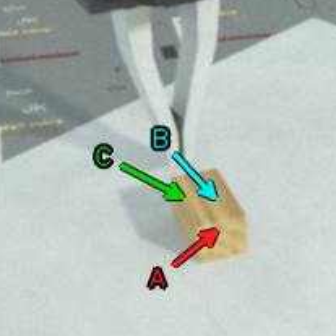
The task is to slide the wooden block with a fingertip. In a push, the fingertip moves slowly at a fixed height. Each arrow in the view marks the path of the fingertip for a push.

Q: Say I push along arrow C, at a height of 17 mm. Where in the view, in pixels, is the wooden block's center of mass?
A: (207, 214)

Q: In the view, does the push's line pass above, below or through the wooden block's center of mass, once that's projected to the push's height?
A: Through it

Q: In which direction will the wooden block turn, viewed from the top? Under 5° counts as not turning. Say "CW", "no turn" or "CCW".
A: no turn
